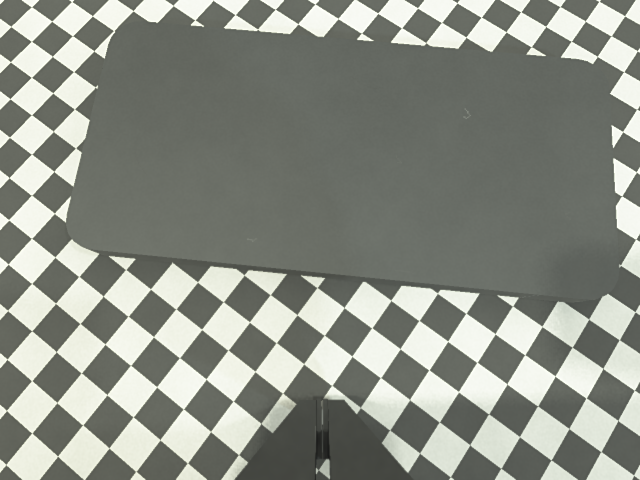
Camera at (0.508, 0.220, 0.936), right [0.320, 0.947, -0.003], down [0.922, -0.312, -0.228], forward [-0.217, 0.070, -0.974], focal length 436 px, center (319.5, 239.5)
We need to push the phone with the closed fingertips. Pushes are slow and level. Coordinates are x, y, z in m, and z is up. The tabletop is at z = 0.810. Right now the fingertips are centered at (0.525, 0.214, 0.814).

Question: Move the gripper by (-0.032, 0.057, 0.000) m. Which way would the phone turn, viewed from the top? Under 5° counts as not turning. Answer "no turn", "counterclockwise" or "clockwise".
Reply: counterclockwise
